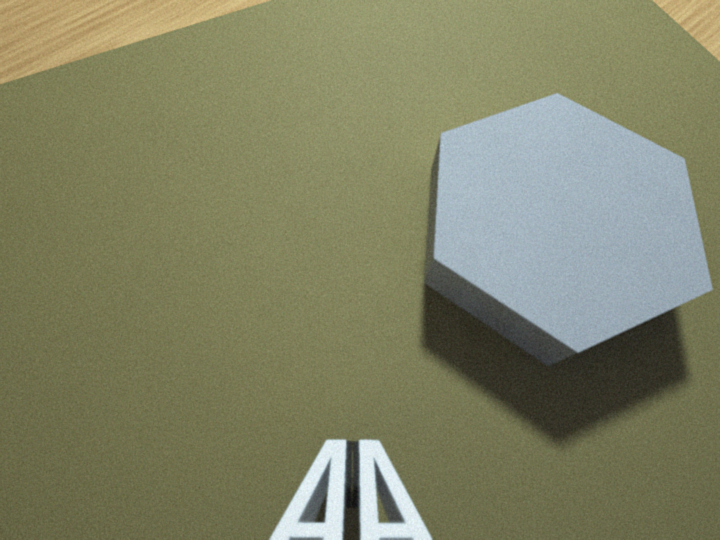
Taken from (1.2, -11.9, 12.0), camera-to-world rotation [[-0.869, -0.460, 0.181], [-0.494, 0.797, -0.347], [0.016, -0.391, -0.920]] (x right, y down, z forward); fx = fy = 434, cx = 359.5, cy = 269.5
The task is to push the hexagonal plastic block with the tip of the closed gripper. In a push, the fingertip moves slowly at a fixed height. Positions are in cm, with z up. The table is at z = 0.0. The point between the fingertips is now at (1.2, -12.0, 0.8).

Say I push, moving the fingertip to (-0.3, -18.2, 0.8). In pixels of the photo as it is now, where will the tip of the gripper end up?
(509, 272)

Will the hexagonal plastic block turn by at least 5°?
No.
